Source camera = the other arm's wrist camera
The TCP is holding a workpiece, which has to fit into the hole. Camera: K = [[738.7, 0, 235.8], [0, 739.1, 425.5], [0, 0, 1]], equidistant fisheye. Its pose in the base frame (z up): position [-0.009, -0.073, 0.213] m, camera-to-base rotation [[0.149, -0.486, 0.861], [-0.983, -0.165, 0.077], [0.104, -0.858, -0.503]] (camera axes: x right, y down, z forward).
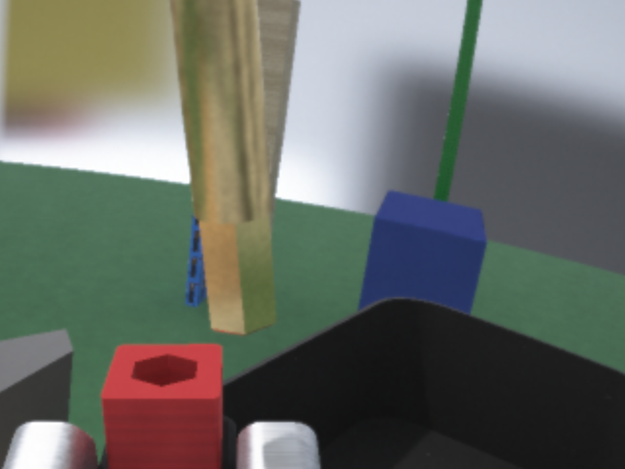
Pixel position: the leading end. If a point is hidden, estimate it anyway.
(243, 320)
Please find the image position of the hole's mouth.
(164, 369)
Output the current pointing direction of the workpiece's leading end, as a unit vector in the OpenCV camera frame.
[0.09, 0.81, 0.58]
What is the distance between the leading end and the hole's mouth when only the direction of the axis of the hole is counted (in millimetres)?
7
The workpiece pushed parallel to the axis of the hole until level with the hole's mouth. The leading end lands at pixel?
(242, 393)
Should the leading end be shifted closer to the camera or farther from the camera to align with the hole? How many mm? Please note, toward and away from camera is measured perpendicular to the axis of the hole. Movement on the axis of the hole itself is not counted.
5 mm farther
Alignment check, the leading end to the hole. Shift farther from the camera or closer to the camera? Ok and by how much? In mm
5 mm farther
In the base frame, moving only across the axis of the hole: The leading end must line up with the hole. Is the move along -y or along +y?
+y
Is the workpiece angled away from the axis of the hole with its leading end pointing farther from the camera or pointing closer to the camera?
farther
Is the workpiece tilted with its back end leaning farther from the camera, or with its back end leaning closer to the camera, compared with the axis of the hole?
closer
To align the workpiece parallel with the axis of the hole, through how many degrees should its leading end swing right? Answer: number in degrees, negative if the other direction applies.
-5.2
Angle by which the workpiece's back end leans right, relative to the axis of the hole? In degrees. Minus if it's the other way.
-5.2
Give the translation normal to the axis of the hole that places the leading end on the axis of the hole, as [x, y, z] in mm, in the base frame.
[3.7, 8.0, -0.8]
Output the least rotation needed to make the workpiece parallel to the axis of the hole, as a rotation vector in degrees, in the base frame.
[4, 6, -1]
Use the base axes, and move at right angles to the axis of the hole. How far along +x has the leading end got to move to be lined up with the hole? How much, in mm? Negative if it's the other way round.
4
